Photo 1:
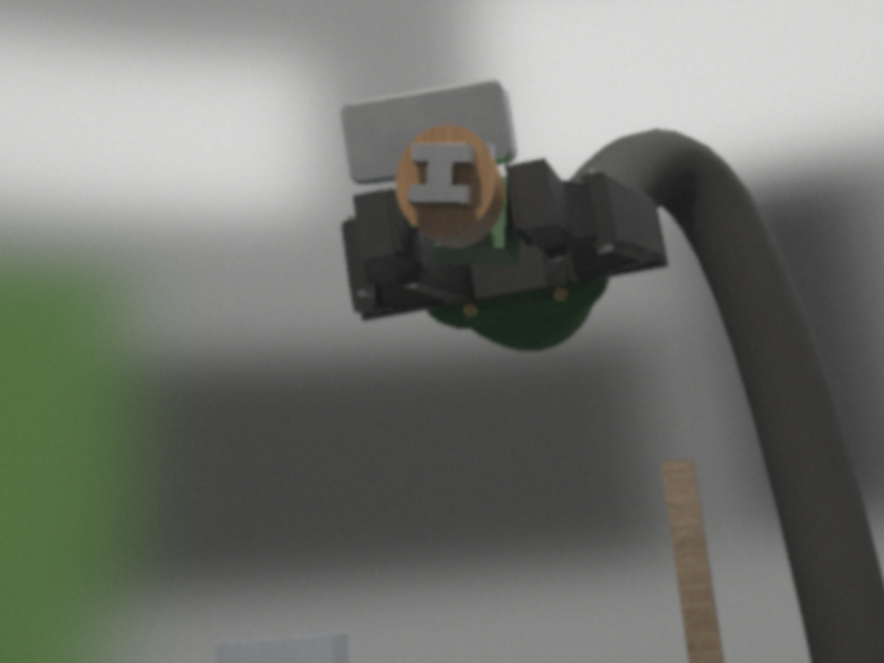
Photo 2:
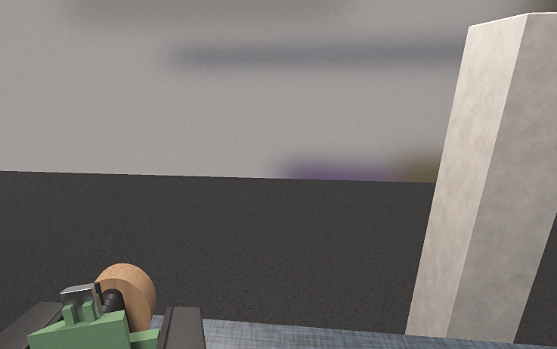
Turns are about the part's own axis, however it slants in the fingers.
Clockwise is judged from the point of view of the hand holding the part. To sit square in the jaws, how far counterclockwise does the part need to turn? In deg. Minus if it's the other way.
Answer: -12.1
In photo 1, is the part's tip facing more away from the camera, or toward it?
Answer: toward
